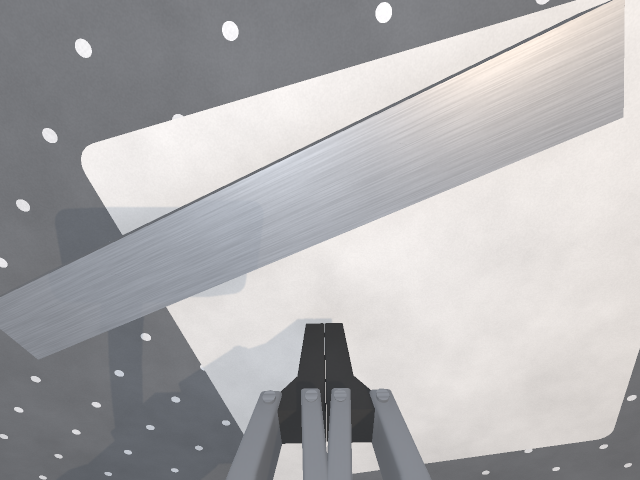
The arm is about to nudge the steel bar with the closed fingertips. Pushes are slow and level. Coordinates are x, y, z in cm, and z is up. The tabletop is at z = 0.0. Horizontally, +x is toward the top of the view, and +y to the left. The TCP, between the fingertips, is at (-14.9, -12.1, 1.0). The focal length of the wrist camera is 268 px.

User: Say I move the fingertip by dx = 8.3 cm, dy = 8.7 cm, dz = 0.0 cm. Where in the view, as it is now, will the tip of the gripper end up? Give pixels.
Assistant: (98, 172)

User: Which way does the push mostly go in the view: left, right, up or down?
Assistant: left

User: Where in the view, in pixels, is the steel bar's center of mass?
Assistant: (254, 221)

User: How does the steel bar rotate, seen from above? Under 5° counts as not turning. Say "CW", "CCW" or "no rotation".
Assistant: CW

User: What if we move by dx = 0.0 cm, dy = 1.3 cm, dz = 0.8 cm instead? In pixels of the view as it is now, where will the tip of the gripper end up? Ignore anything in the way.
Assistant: (298, 349)

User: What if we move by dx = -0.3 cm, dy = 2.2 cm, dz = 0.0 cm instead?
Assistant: (281, 342)
